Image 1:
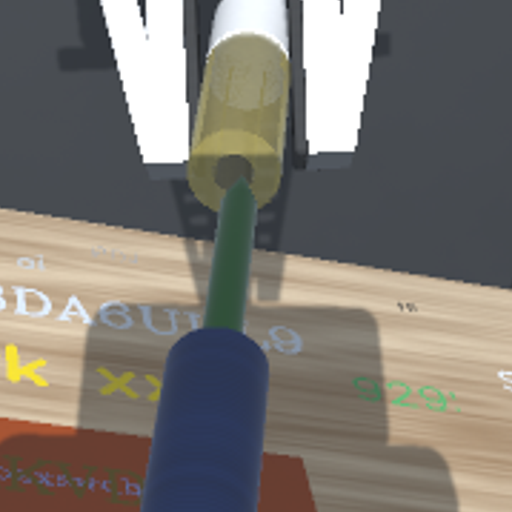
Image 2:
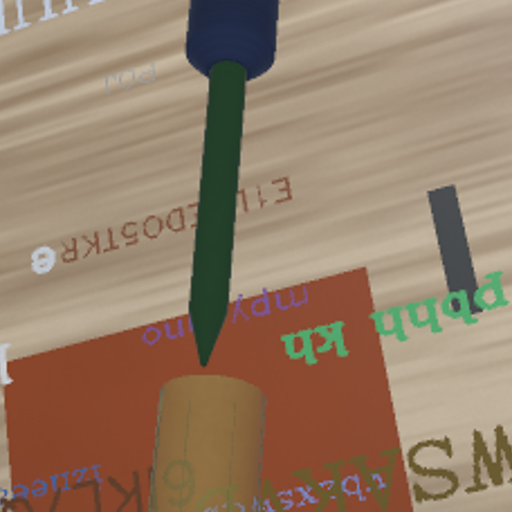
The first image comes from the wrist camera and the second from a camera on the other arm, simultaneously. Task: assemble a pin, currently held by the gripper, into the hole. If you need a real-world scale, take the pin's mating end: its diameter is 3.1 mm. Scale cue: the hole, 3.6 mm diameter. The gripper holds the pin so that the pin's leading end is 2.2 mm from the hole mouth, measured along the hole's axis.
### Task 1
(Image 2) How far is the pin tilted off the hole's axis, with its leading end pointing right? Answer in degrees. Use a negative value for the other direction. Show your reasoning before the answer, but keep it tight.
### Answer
Leading end at (203, 365)
30 mm back along its center line: (231, 38)
If it were straight, that would be at (231, 38)
The difference has a component of 0.0 px right
At about 11.95 px/mm, that's 0.0 / 11.95 = 0.0 mm
Its tail end leans asin(0.0 / 30) = 0° that way
So: 0
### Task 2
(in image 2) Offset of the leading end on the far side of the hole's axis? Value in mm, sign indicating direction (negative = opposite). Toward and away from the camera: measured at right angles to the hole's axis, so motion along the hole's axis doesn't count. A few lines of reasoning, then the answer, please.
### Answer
Image 2: leading end at (203, 365), hole at (212, 396)
Image 1: leading end at (242, 178), hole at (233, 173)
Let g be the gap along the axis, d the offset away from image 2's camera, and s the offset to the right in image 2
s ≈ -0.9 mm
In image 2 it looks 2.3 mm out along the axis: 0.92 g - 0.39 d = 2.3
In image 1 it looks 0.4 mm out along the axis: 0.47 g + 0.86 d + 0.17 s = 0.4
Solving: g = 2.3 mm, d = -0.6 mm
So: -0.6
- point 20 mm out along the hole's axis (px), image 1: (216, 298)
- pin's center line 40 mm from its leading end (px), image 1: (204, 469)
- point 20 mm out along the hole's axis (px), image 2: (231, 169)
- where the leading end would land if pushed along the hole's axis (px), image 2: (201, 392)
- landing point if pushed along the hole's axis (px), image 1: (243, 166)
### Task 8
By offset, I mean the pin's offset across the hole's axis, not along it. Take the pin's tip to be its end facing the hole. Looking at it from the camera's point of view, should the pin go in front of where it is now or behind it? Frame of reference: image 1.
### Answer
behind
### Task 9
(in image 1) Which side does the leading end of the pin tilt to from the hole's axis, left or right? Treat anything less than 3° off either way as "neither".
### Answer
neither
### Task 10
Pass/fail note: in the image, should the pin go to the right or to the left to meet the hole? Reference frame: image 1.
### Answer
To the left
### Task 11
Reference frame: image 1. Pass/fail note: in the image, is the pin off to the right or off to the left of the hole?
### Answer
Off to the right
